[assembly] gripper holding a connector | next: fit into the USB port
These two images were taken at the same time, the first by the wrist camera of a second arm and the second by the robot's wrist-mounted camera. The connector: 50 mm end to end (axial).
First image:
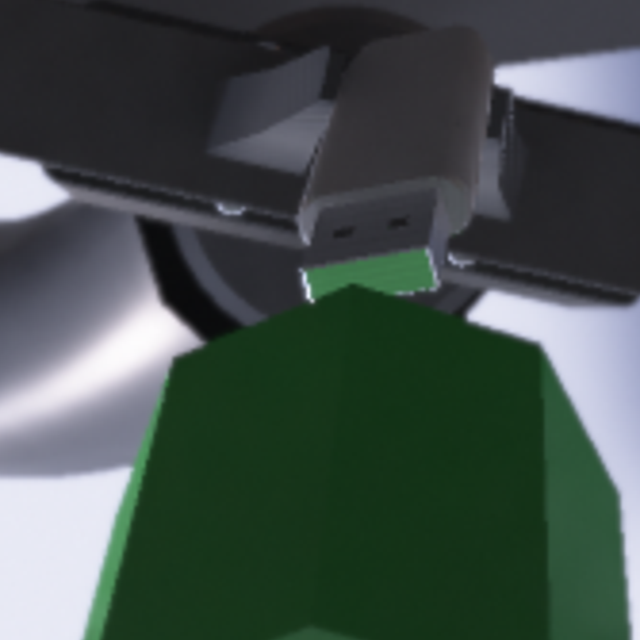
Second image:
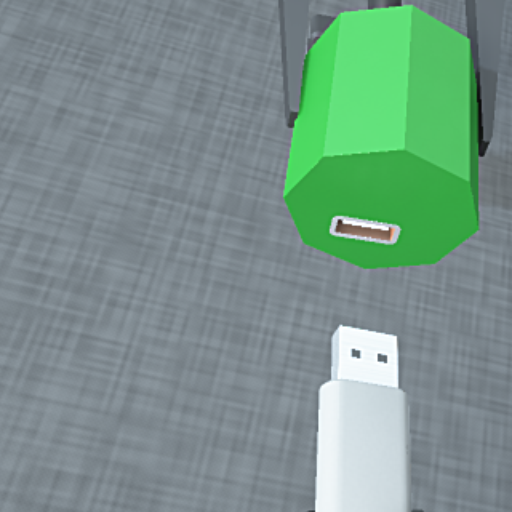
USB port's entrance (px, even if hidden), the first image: [331, 438]
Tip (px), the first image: [370, 279]
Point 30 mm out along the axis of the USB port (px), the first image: [354, 258]
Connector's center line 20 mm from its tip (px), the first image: [393, 179]
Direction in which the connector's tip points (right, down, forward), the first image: [-0.03, 0.37, -0.93]
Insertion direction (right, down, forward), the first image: [0.04, 0.37, -0.93]
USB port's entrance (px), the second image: [364, 230]
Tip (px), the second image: [365, 335]
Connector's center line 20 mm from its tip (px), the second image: [364, 430]
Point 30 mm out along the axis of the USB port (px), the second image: [354, 354]
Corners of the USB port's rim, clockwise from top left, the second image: [338, 218], [395, 228], [391, 241], [334, 232]
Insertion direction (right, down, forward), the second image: [0.01, -0.79, 0.61]
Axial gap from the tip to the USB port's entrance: 25 mm
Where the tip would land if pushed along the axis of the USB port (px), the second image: [372, 232]
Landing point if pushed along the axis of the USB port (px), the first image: [352, 433]
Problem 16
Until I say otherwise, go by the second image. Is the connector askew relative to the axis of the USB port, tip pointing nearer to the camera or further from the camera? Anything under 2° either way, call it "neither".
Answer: neither
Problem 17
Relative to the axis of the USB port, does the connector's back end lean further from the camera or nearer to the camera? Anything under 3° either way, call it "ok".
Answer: ok
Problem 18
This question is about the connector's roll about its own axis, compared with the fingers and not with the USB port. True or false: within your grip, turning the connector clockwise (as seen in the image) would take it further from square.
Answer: True
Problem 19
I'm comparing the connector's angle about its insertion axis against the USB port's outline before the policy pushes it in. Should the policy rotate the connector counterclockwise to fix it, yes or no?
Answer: Yes.
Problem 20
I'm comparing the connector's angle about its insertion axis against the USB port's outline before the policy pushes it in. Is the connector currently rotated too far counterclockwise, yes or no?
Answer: No.
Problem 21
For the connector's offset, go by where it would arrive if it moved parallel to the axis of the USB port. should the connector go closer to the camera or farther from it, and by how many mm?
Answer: closer to the camera, 1 mm
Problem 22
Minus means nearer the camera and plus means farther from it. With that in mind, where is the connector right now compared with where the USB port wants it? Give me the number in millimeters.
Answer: +1 mm
